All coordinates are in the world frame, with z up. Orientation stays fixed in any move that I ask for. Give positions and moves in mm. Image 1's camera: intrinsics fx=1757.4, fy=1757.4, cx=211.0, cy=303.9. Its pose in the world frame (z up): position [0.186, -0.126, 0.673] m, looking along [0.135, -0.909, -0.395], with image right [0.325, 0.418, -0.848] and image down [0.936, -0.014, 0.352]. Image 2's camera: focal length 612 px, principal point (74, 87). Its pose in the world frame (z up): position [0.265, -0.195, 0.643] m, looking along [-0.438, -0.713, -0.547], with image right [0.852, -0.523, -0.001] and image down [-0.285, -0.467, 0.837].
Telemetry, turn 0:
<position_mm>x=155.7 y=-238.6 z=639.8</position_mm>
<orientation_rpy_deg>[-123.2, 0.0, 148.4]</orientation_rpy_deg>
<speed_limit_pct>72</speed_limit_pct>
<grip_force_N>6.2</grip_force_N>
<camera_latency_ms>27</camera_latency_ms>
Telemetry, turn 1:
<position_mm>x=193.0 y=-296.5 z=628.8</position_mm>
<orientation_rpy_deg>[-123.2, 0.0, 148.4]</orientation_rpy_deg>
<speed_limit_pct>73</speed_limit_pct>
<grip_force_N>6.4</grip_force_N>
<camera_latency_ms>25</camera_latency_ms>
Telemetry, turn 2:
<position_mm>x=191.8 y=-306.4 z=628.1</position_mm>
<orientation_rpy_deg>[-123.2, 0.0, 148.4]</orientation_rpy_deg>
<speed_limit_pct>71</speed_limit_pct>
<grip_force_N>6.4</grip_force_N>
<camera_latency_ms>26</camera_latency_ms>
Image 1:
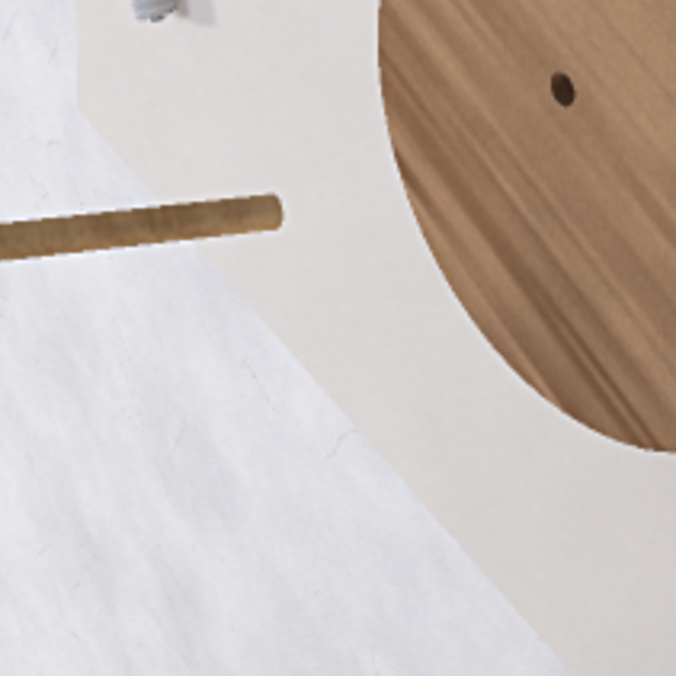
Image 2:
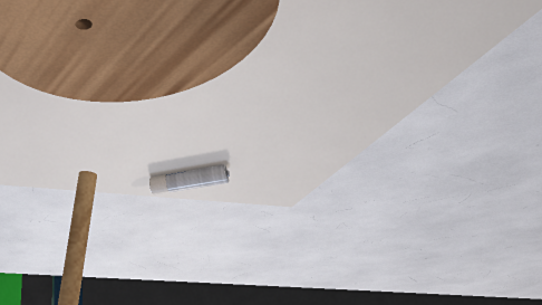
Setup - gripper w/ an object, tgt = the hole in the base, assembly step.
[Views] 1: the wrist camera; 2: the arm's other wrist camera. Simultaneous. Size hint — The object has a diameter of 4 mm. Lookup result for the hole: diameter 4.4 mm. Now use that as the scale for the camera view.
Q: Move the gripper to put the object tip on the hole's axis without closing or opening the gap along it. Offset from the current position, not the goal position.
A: x=-0.9 y=-0.3 z=0.0
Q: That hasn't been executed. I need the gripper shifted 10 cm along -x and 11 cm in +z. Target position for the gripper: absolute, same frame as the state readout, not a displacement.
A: x=91.8 y=-306.4 z=738.1
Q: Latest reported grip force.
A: 6.4 N
